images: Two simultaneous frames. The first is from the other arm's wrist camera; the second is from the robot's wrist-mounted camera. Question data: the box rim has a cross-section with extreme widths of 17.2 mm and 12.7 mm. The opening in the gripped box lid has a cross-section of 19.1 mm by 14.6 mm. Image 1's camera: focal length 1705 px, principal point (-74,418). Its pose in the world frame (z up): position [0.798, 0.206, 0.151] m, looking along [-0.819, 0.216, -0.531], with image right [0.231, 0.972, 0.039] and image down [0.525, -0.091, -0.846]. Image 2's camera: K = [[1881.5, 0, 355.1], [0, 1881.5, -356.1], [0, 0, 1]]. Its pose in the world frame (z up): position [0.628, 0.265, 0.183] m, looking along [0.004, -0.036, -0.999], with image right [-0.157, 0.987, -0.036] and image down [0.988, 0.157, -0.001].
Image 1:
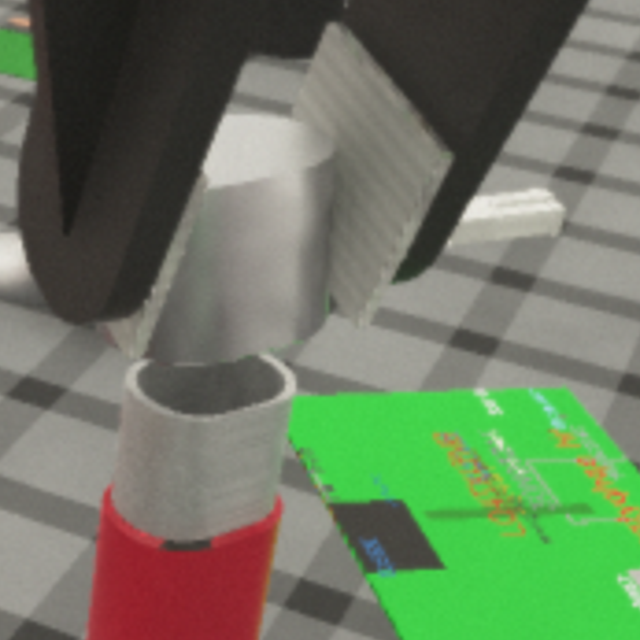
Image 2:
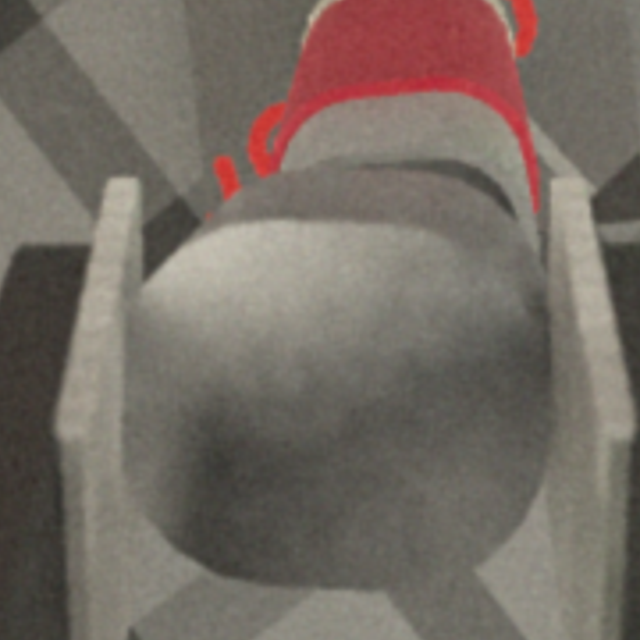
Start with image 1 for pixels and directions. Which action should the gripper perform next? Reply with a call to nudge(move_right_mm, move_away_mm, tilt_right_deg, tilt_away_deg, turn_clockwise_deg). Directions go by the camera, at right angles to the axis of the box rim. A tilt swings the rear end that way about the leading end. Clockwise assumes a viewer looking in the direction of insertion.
nudge(0.8, 2.5, 7, -3, -7)

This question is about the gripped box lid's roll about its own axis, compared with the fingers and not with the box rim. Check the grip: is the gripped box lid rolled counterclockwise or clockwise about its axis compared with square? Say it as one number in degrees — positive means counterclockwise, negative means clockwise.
-1

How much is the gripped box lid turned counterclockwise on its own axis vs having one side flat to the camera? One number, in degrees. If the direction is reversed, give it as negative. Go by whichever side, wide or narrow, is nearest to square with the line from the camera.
+31

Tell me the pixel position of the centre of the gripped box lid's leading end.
(210,320)

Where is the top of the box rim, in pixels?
(210,380)

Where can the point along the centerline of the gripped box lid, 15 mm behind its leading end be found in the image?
(212,170)

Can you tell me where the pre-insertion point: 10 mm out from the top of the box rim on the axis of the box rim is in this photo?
(224,290)

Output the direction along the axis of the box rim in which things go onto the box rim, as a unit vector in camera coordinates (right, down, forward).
[-0.04, 0.85, 0.53]

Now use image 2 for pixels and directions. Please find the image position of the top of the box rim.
(400,251)

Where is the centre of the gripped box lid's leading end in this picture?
(363,321)

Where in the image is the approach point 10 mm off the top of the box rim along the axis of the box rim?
(398,307)

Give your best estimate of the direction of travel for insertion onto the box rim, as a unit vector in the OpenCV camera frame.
[0.04, 0.00, 1.00]

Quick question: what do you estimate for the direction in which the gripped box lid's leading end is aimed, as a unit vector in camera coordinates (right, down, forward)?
[0.10, 0.12, 0.99]

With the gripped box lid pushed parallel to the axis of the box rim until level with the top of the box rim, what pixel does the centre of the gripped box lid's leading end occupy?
(367,276)

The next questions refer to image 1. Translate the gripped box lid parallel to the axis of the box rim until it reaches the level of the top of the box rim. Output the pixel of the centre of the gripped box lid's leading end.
(200,391)
